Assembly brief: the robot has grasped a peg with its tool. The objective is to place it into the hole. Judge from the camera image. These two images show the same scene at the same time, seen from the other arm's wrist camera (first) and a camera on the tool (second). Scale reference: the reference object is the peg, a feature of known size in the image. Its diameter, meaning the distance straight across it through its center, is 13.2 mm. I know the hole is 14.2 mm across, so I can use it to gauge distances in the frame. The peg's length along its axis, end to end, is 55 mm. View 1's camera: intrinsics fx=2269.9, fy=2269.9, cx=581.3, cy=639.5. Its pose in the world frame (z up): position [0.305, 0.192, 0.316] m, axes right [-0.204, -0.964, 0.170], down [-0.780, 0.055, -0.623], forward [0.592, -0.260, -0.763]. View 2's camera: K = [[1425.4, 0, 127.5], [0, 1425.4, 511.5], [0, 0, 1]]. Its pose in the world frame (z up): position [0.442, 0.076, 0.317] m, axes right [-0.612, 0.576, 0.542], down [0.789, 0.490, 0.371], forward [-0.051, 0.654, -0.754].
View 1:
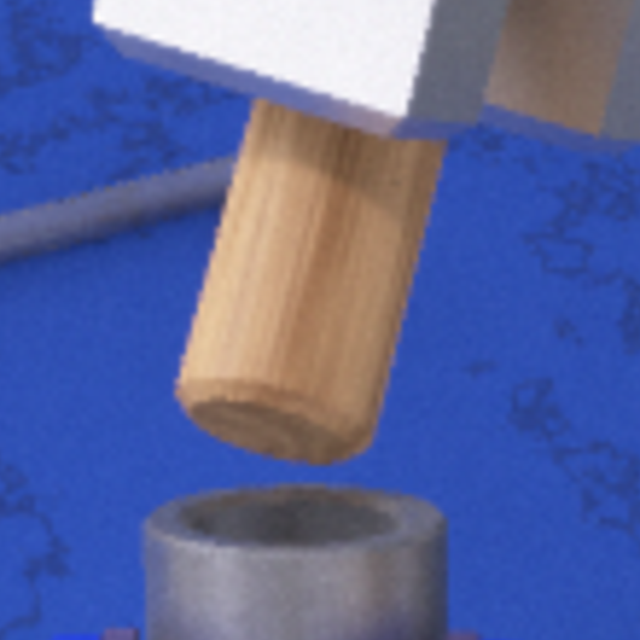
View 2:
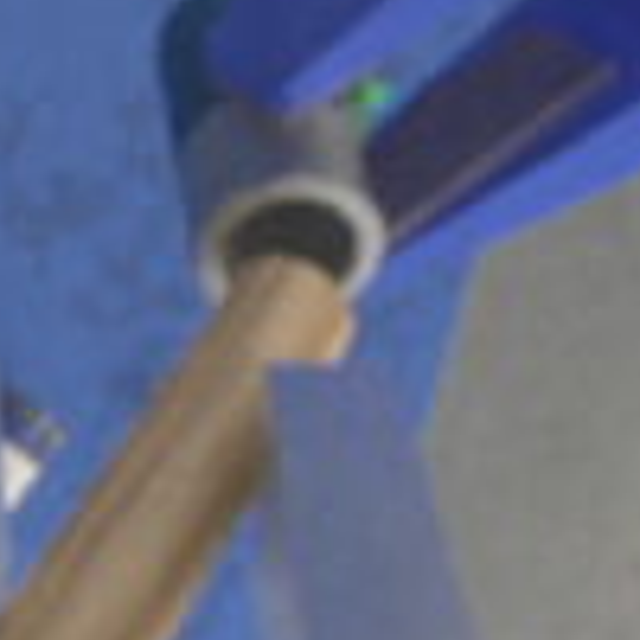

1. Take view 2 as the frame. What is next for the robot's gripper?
Swing the peg's back end 30° right and 10° away from the camera, pivoting on its tip. Shift the peg 0.5 mm right and 1.8 mm toward the camera. Then slide it straight in.
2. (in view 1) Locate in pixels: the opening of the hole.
(296, 515)
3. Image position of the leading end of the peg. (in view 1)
(270, 433)
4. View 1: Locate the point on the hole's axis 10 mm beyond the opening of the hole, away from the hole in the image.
(294, 364)
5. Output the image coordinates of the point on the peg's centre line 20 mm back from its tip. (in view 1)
(341, 158)
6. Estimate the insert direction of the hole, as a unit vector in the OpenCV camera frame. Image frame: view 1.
[-0.02, 0.96, 0.28]
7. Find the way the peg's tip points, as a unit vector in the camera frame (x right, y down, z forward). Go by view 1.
[-0.21, 0.95, -0.24]
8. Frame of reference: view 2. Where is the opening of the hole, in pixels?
(287, 257)
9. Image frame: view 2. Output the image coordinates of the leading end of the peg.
(294, 304)
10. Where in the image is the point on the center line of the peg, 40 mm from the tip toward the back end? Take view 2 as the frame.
(117, 575)
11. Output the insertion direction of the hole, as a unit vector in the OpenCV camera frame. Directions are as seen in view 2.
[-0.09, -0.76, 0.65]
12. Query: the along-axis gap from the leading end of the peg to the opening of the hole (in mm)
5.3 mm
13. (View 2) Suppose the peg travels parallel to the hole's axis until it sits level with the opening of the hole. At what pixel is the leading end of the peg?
(286, 271)
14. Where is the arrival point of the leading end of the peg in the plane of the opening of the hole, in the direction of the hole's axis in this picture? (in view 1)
(272, 512)
